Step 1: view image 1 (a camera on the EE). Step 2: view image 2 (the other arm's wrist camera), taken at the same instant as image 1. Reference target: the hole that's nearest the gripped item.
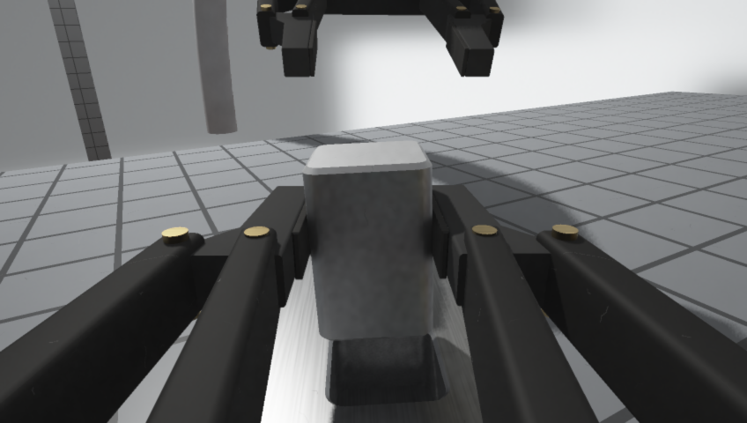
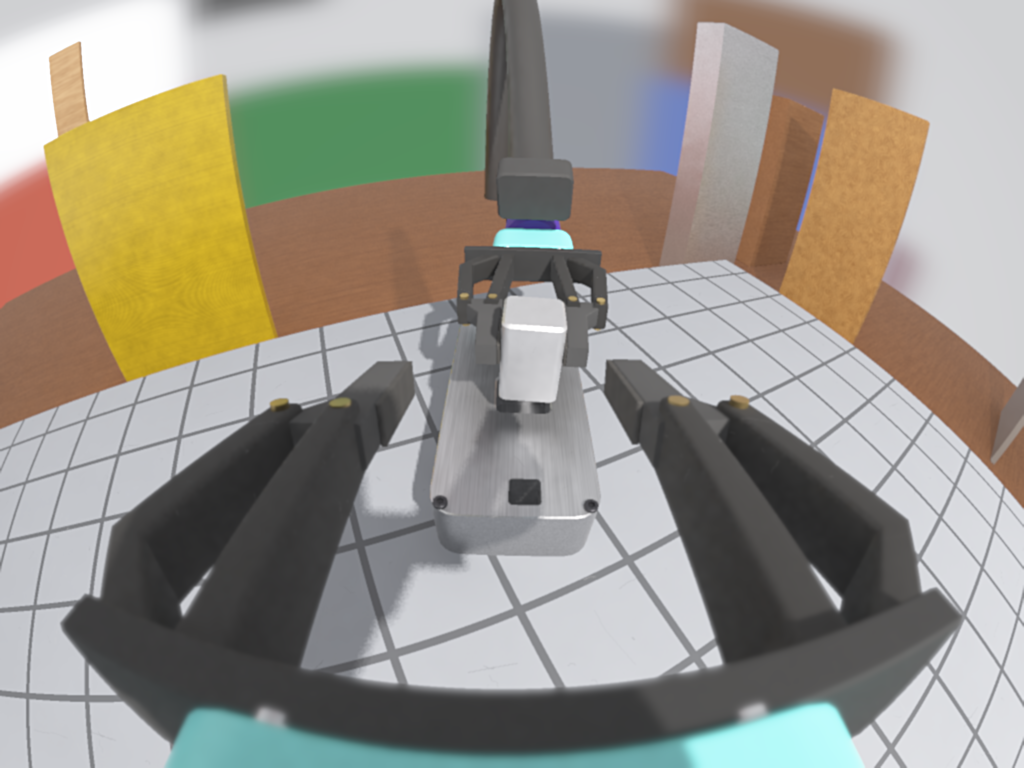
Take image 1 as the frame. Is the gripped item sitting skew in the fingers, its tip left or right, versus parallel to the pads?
Right

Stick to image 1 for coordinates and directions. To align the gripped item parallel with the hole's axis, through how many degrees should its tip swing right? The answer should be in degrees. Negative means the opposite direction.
-1

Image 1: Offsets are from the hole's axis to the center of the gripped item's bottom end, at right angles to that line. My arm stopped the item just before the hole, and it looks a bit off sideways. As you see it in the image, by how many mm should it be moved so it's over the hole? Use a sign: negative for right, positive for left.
-1.9 mm

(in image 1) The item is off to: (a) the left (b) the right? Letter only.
a

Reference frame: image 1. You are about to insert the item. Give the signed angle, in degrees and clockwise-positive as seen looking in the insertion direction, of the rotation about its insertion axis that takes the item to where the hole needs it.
-2°

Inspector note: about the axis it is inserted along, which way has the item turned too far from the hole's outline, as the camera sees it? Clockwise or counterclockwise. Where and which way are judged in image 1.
clockwise

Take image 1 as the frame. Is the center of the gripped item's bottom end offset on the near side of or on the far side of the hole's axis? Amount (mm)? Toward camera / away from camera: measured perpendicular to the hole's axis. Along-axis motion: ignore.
6.0 mm to the far side

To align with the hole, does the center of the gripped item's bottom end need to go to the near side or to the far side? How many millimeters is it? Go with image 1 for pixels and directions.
6.0 mm to the near side

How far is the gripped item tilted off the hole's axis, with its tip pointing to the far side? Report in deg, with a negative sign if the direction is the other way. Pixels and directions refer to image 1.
0
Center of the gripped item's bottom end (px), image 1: x=375, y=310
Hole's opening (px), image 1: x=384, y=361
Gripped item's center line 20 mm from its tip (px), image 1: x=371, y=242
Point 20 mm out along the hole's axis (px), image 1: x=382, y=295
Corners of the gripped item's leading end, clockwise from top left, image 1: x=331, y=288, x=418, y=284, x=429, y=336, x=323, y=341
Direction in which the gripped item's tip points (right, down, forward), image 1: [0.05, 0.94, 0.33]
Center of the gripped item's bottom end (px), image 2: x=527, y=383
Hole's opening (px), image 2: x=522, y=393
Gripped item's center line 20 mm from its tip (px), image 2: x=530, y=352
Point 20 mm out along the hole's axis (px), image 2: x=525, y=364
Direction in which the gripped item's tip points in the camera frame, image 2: [-0.05, 0.76, 0.65]
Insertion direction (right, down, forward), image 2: [-0.04, 0.77, 0.64]
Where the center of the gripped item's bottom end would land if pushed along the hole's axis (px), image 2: x=526, y=401
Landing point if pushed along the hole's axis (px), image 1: x=377, y=347

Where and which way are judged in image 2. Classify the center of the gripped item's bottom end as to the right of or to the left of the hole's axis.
Right

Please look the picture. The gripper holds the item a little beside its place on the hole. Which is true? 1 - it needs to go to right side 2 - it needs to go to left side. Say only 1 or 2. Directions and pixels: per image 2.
2
